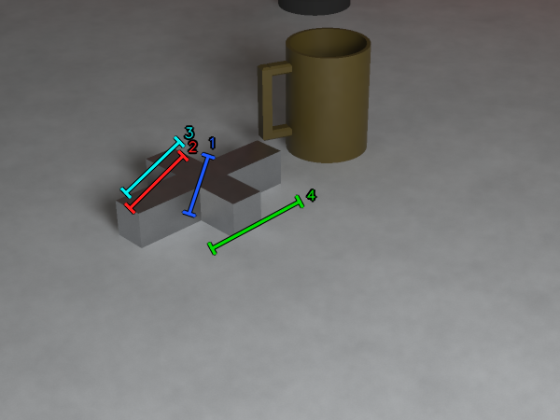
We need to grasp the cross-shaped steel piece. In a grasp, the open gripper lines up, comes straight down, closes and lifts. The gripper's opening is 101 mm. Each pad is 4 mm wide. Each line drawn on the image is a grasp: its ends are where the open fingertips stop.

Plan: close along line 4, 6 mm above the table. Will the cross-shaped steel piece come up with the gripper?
No
